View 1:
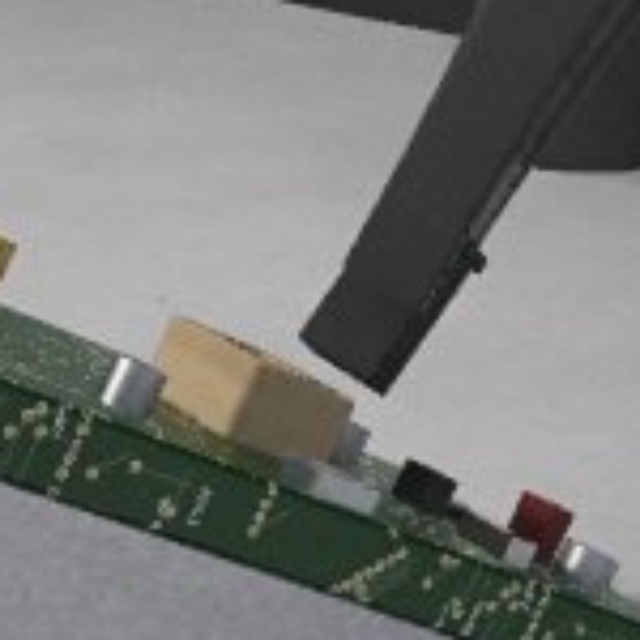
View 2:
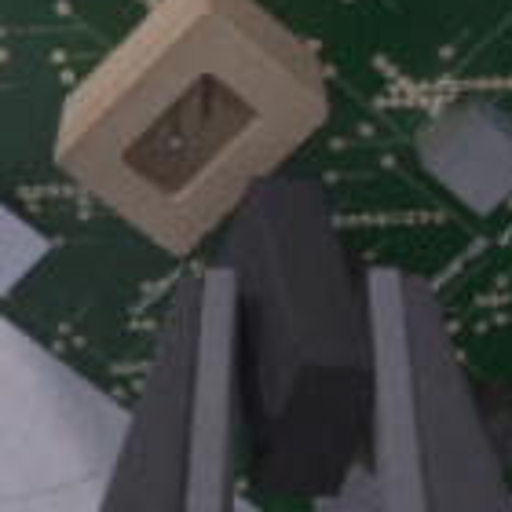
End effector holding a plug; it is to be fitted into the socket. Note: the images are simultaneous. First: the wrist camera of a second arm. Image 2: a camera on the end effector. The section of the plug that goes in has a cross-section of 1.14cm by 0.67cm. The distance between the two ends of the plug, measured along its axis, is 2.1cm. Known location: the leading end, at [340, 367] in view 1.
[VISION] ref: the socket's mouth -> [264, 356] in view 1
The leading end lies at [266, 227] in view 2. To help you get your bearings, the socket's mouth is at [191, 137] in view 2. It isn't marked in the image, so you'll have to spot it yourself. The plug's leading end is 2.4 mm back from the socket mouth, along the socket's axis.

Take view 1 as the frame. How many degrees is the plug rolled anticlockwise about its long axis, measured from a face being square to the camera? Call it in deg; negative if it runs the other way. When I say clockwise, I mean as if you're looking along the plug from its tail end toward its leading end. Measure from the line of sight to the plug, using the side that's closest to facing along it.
-25.3
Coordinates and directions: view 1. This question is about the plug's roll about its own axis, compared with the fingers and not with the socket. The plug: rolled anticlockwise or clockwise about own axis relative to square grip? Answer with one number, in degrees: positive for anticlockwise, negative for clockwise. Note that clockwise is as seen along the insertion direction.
-18.6
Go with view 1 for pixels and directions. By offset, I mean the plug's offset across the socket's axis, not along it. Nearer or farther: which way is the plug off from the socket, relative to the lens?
Farther
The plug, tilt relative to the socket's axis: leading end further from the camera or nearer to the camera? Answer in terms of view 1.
nearer
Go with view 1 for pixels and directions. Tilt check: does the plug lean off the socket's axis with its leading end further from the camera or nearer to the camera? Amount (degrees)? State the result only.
nearer, 6.9°
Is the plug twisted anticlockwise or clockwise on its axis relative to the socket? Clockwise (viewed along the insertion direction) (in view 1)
anticlockwise
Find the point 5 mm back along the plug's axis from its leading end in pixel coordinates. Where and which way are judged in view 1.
[364, 333]
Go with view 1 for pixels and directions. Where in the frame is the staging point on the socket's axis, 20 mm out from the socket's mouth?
[337, 200]
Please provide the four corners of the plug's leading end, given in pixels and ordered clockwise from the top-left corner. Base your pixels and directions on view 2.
[249, 171], [321, 180], [283, 280], [213, 273]
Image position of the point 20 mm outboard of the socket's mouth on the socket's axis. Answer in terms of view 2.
[187, 287]
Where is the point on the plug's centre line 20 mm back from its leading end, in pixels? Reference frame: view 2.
[317, 424]
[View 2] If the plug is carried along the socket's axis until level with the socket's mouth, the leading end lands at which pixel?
[265, 210]
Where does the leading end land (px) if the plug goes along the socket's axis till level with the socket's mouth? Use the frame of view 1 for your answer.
[331, 385]
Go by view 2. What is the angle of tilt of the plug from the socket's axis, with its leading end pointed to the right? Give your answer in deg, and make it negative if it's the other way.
-8.2
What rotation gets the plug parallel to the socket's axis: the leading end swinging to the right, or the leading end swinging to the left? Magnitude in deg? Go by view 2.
right, 8.2°
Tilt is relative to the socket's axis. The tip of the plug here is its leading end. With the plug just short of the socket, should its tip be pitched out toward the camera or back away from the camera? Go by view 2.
Back away from the camera
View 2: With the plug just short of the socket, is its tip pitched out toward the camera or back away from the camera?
Out toward the camera
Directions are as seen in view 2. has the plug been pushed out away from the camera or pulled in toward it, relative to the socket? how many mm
pushed out away from the camera, 7.7 mm
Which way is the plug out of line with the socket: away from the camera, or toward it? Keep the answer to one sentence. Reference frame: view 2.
It is out of line away from the camera.
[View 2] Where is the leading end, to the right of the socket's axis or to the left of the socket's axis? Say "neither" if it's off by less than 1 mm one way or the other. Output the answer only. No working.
right
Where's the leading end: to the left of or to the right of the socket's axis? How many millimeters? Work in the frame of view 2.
right, 6.5 mm
